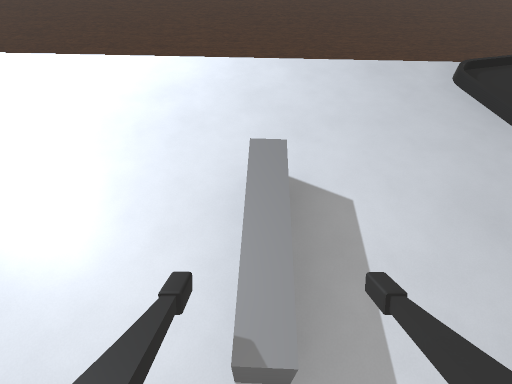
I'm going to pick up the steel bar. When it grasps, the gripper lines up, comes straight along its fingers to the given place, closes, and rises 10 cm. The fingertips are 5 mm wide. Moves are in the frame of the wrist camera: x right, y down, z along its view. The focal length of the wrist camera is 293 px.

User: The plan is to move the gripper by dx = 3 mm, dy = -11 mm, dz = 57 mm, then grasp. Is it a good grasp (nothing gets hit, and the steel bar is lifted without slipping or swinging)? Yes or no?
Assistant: Yes
